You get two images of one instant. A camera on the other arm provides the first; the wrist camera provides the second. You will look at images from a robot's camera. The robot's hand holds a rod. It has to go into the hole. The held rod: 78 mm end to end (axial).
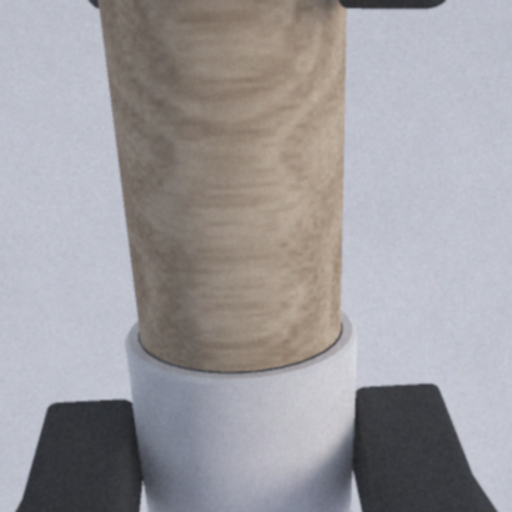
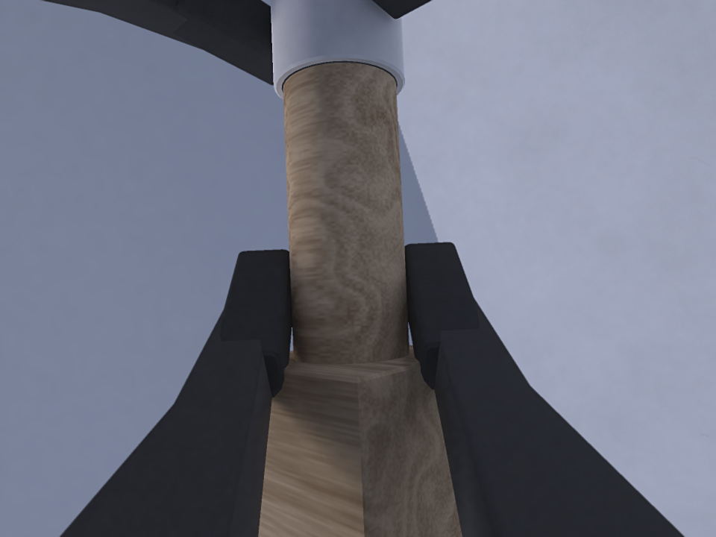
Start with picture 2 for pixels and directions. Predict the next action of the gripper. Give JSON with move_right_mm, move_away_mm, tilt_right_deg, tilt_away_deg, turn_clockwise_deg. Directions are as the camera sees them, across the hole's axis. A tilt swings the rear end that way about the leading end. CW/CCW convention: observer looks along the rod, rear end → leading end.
{"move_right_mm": 0.0, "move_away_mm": 0.0, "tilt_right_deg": 0, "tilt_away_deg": 0, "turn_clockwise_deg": 0}
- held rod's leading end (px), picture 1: [240, 327]
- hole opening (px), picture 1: [240, 328]
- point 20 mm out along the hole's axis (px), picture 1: [229, 112]
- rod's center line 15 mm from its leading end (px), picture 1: [232, 170]
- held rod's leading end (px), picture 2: [339, 90]
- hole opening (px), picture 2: [339, 89]
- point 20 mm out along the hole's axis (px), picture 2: [344, 201]
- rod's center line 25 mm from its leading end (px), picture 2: [346, 230]
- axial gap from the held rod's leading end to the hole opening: 0.2 mm
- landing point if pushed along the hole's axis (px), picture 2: [339, 89]
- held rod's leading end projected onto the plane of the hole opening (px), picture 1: [240, 328]
